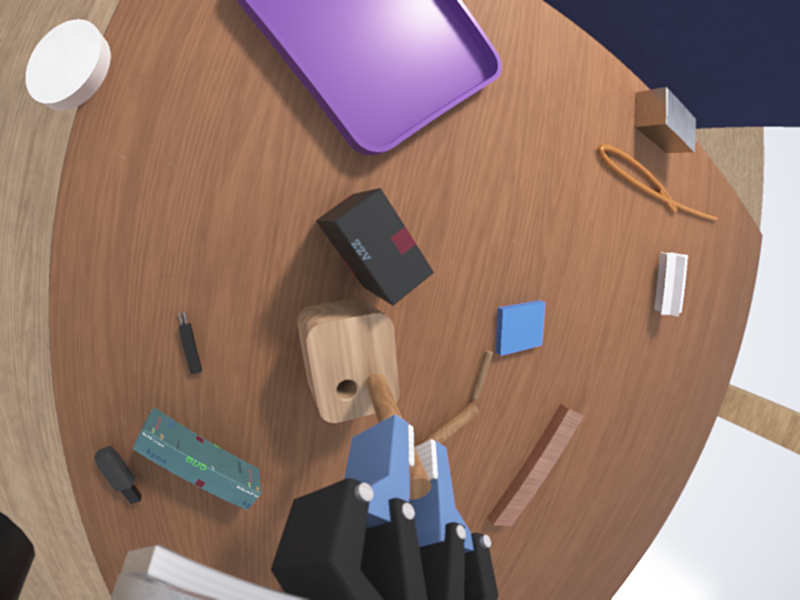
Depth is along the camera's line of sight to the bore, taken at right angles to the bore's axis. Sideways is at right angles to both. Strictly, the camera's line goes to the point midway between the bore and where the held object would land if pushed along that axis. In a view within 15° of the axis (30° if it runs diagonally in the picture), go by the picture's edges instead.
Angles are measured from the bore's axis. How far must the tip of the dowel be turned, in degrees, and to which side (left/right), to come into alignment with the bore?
10 degrees, left
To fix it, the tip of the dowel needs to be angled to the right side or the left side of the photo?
It needs to be angled to the left side.
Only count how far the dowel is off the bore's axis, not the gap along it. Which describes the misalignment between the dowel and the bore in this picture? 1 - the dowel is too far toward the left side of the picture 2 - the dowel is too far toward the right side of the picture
2
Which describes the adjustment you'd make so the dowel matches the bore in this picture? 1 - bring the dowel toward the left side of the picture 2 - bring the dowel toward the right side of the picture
1
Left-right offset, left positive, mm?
-13.0 mm
